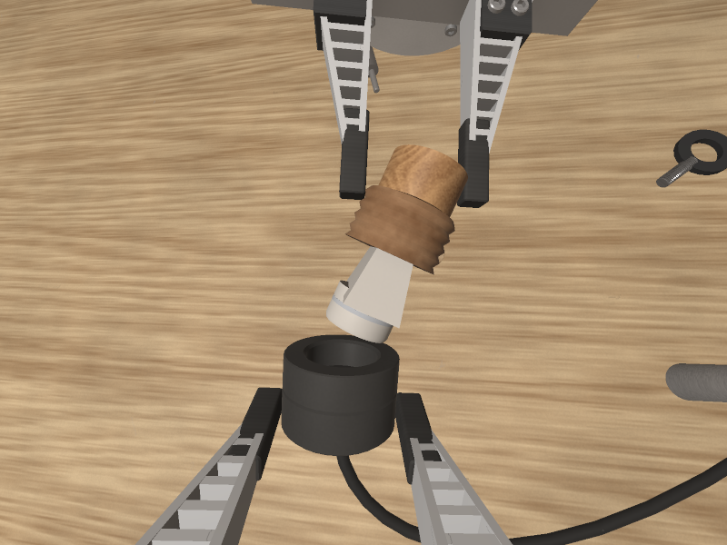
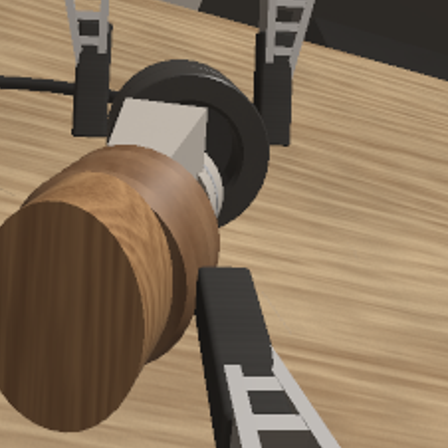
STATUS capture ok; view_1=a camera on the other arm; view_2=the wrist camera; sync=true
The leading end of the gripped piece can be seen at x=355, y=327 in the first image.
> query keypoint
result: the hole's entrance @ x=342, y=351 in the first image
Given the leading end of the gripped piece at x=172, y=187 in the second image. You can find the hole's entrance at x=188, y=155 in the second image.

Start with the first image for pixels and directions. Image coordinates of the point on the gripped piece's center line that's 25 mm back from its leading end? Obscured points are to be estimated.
x=386, y=261
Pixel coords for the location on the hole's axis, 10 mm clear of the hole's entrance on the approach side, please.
x=344, y=322
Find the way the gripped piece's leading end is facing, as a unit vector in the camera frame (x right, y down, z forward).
[-0.41, 0.91, 0.07]
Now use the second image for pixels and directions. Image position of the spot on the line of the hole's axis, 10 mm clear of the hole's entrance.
x=194, y=168
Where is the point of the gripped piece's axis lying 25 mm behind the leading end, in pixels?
x=135, y=228
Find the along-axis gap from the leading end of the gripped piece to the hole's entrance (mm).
7
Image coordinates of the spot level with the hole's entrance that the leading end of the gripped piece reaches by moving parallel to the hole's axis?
x=169, y=177
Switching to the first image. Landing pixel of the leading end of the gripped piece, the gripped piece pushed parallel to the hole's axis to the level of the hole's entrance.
x=354, y=346
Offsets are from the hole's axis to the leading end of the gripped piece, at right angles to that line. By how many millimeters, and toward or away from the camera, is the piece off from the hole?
5 mm away from the camera.
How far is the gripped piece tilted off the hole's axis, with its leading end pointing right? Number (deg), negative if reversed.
-21
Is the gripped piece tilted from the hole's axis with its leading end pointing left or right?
left
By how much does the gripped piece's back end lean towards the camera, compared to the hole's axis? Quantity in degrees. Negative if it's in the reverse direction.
-2
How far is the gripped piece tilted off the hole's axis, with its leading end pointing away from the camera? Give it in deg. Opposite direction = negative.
-2
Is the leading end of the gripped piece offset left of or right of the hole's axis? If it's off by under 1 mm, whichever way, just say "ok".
right
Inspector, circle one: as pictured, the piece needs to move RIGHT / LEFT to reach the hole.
Left
